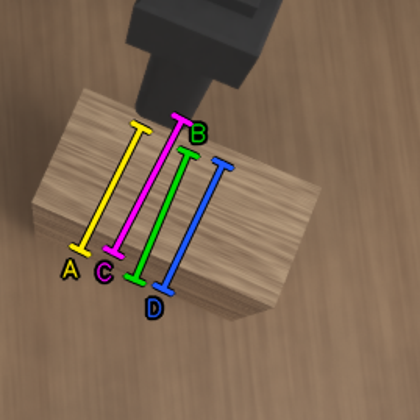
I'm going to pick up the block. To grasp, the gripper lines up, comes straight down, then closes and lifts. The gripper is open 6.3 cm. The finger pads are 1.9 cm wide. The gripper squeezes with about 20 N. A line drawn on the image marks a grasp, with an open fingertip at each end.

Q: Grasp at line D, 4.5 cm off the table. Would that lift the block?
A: Yes
